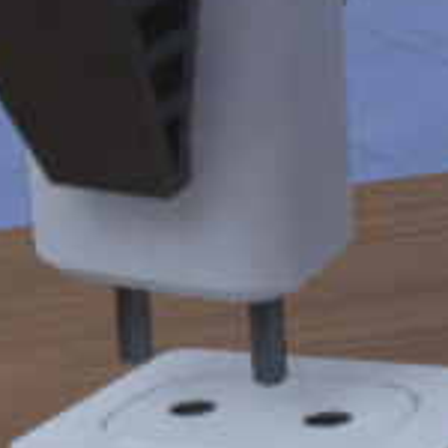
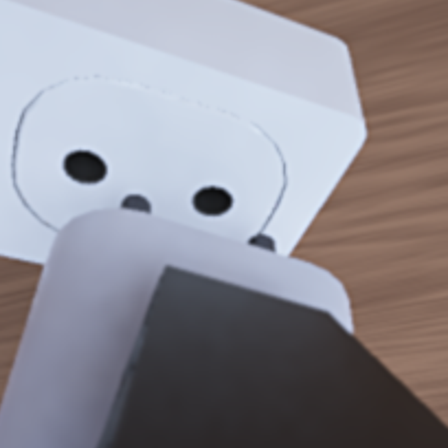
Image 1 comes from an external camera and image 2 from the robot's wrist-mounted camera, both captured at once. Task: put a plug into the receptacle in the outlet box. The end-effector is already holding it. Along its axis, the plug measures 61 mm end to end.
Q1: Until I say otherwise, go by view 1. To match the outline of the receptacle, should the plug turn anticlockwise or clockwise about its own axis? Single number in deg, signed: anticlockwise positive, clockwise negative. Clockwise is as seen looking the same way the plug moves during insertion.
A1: 0
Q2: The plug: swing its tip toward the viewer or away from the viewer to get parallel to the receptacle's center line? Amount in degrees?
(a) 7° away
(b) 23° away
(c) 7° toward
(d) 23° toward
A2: c
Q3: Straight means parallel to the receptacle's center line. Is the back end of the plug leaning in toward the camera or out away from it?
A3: toward
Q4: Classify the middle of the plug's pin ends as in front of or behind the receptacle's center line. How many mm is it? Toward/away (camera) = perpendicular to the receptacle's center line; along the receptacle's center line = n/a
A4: behind, 4 mm
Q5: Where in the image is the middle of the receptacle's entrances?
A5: (259, 413)
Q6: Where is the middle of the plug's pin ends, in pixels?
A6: (202, 370)
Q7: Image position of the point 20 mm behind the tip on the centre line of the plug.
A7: (192, 220)
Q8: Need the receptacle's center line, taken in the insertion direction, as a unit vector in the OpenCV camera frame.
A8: [0.12, 0.92, 0.36]
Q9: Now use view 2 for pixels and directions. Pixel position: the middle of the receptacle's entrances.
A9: (150, 185)
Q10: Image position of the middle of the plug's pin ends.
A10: (200, 224)
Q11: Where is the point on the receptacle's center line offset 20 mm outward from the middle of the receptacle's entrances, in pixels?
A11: (143, 294)
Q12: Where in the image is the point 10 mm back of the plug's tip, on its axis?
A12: (196, 272)
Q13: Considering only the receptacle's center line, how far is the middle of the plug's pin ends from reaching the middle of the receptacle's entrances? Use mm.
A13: 5 mm
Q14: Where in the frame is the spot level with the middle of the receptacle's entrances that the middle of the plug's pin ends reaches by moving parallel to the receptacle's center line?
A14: (200, 200)
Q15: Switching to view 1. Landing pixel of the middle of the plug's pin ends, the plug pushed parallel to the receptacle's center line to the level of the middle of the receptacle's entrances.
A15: (206, 408)
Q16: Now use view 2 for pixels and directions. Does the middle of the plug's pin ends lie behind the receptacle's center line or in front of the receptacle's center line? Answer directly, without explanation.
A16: behind
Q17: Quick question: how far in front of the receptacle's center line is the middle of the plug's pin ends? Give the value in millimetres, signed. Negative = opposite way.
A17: -2
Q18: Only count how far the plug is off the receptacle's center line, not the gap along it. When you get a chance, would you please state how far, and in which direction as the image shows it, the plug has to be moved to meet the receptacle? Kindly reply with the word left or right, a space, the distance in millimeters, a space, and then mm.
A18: left 7 mm
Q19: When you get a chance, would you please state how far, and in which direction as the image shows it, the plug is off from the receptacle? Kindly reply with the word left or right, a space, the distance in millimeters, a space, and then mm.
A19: right 7 mm
